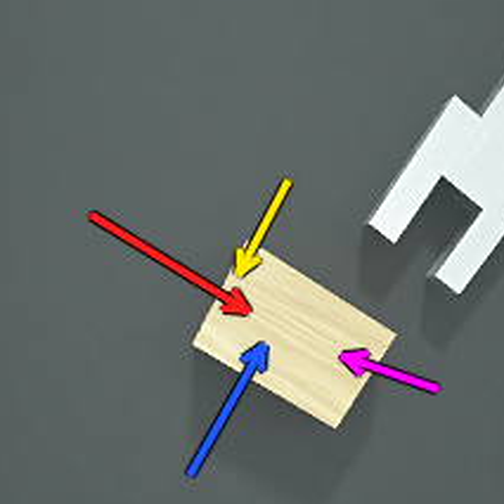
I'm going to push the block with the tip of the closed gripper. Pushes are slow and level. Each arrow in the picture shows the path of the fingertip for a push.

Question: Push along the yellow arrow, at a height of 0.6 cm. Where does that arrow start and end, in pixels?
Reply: From [287, 182] to [239, 272]

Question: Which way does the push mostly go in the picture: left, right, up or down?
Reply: down

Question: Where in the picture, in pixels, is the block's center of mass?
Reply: [290, 337]

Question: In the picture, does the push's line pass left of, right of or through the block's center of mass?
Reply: Left of it

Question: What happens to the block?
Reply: It slides, and turns counterclockwise by about 30° (seen from above).
